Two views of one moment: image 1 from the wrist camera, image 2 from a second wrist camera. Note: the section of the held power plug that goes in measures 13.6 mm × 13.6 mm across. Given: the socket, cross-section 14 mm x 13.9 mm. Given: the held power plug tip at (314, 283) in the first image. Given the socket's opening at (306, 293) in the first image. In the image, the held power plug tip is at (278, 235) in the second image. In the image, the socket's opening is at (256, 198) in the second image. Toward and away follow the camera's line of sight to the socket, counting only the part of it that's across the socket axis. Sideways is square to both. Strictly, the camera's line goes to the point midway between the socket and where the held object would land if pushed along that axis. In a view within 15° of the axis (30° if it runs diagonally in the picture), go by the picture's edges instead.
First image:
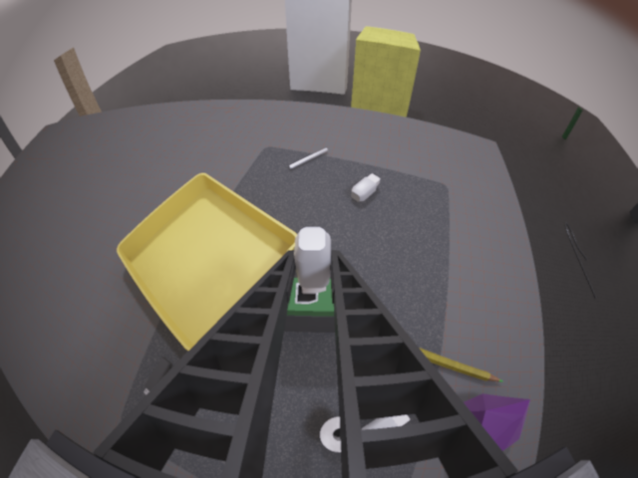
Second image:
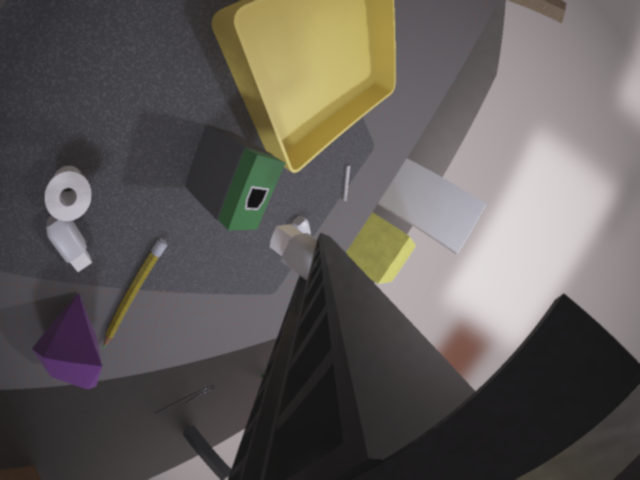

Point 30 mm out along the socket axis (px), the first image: (304, 276)
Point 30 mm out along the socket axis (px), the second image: (286, 222)
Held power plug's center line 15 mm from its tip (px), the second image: (299, 249)
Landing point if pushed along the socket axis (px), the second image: (245, 207)
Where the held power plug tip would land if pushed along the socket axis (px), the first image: (315, 301)

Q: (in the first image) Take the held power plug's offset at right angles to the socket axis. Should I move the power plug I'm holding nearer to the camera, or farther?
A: I should move it farther.

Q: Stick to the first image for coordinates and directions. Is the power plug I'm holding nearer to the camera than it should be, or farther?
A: It's nearer than it should be.

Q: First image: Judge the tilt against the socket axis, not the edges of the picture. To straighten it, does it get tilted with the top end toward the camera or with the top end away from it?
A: Top toward

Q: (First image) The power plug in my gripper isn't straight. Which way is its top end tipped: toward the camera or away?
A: Away from the camera.
